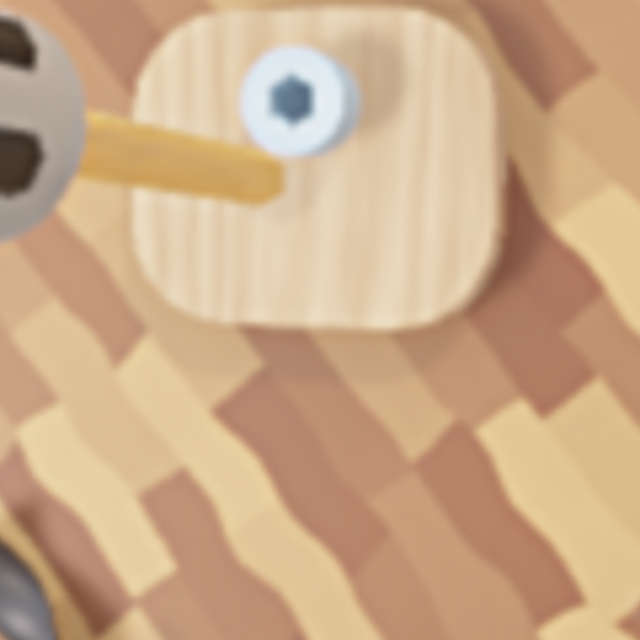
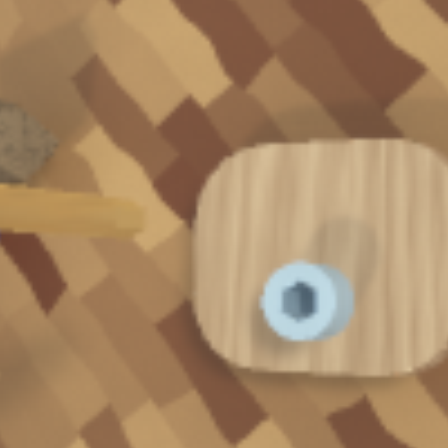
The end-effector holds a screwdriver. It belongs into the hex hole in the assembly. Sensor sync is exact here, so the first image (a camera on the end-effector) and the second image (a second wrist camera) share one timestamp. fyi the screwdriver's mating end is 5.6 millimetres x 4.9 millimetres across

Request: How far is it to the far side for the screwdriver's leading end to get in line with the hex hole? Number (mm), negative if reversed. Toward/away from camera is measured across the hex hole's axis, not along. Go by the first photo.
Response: 11.1
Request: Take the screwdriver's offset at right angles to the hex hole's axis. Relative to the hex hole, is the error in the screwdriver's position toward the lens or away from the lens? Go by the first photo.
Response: Toward the lens
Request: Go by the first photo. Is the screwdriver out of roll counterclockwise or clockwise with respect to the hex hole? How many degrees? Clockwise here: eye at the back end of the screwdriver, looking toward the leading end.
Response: Unclear from this view: somewhere between 18° clockwise and 10° counterclockwise. A closer look or another angle would help.
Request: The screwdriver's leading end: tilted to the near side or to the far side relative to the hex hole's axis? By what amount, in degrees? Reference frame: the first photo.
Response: 4° to the near side
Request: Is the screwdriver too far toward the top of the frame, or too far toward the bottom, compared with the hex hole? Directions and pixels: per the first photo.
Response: Too far toward the bottom
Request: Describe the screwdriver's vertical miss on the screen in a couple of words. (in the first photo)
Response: Too far down
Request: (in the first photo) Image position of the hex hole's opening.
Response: x=291, y=100
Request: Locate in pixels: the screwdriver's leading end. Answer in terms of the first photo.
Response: x=263, y=178
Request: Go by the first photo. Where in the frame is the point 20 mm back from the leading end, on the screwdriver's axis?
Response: x=176, y=162
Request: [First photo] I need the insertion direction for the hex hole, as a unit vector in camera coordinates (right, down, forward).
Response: [0.44, 0.00, 0.90]
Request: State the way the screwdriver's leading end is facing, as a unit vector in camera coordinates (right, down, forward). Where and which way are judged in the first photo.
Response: [0.50, 0.03, 0.86]
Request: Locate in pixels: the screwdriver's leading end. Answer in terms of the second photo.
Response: x=130, y=219
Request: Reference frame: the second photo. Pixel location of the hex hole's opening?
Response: x=298, y=301
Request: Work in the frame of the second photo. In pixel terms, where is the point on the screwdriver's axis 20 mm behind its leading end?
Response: x=62, y=213
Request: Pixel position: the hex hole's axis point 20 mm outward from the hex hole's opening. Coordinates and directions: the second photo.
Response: x=243, y=298
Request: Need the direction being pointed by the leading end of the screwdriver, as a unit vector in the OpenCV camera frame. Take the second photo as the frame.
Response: [0.55, -0.02, 0.84]
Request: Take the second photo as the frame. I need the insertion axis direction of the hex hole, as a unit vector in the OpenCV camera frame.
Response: [0.61, 0.01, 0.80]
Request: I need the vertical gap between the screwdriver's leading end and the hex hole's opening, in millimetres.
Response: 37.6
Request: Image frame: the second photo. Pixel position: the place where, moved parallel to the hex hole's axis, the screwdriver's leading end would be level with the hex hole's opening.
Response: x=247, y=234
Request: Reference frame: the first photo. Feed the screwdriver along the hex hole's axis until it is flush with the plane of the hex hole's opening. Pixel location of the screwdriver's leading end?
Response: x=365, y=193
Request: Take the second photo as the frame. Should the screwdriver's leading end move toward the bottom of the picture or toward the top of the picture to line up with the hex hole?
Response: Down
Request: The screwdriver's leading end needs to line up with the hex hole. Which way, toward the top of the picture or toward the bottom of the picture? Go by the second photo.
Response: Down
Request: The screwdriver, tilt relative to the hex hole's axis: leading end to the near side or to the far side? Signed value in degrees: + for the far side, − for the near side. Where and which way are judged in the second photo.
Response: 4
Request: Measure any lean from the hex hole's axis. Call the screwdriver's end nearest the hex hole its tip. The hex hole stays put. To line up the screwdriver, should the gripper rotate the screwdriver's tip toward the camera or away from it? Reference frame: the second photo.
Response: Rotate the tip 4° toward the camera.
